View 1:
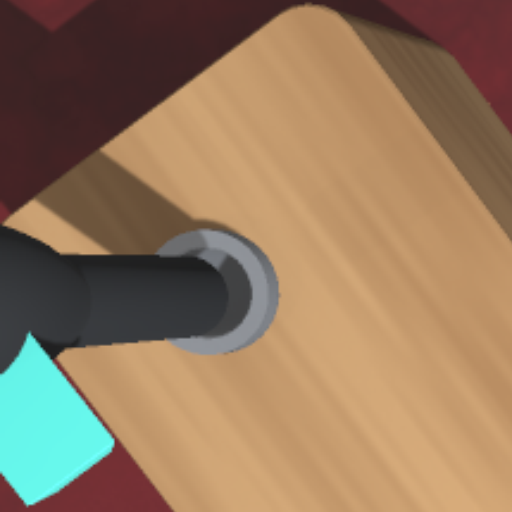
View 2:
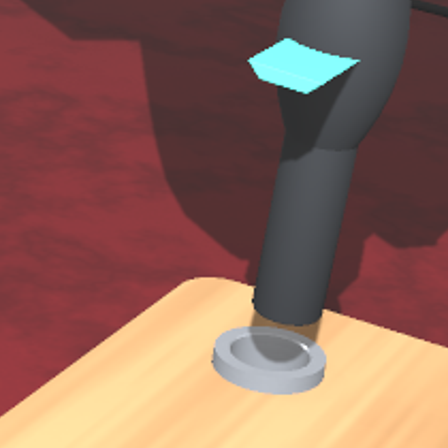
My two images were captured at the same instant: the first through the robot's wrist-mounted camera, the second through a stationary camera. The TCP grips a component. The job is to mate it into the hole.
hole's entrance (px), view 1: (205, 292)
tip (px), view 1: (188, 296)
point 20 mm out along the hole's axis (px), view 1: (69, 302)
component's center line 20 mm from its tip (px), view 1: (48, 301)
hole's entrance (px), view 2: (270, 351)
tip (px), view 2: (286, 309)
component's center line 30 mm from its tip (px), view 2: (338, 54)
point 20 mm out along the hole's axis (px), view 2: (296, 187)
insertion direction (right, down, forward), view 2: [-0.16, 0.92, 0.37]
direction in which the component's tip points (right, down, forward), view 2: [-0.20, 0.90, 0.38]
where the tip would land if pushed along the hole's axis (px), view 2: (278, 359)
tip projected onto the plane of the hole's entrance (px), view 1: (225, 293)
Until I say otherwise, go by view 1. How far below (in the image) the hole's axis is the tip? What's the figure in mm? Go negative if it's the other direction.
0
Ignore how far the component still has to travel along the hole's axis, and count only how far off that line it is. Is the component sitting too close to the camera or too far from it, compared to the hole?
Too close
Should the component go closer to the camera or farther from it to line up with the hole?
Farther
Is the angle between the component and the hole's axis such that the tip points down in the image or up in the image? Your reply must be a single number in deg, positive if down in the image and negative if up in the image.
1
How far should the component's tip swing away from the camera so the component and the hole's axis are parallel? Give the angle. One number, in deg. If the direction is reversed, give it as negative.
-2
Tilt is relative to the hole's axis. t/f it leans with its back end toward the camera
true
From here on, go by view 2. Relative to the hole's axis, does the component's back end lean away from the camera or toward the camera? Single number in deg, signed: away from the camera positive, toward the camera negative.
-1
